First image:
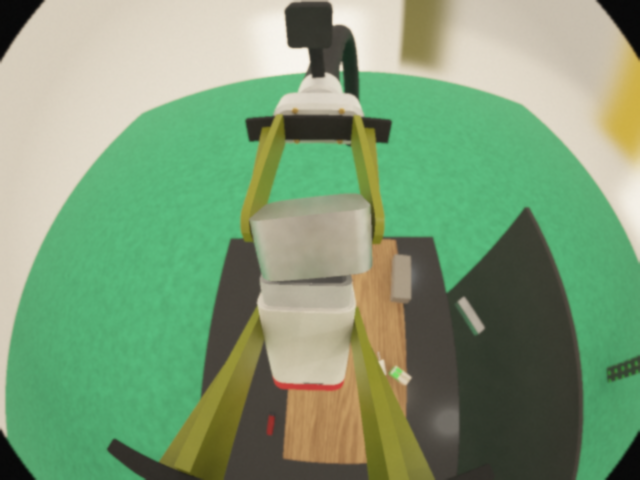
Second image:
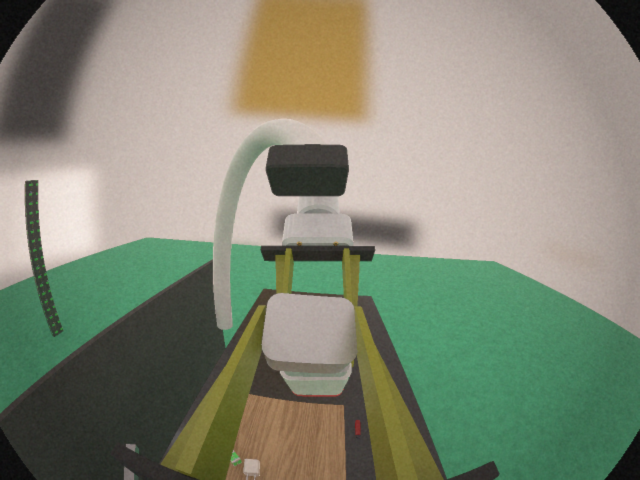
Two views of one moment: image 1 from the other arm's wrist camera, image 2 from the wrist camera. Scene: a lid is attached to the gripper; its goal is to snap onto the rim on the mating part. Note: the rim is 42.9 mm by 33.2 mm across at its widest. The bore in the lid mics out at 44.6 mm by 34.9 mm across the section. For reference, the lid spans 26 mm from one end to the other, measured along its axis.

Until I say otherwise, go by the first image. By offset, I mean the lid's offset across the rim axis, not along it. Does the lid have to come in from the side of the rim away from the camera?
No
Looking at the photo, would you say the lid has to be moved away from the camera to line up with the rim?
Yes
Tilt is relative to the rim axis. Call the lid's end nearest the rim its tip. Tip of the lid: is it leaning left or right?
Right.
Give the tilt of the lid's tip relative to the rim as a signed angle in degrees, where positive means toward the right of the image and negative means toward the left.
+7.2°
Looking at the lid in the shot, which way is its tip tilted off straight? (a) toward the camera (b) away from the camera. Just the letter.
a
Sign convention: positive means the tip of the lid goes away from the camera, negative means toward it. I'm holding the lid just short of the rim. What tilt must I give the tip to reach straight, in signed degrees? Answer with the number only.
3.6
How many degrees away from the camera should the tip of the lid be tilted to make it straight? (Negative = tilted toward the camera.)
3.6°
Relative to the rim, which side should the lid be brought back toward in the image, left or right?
Left
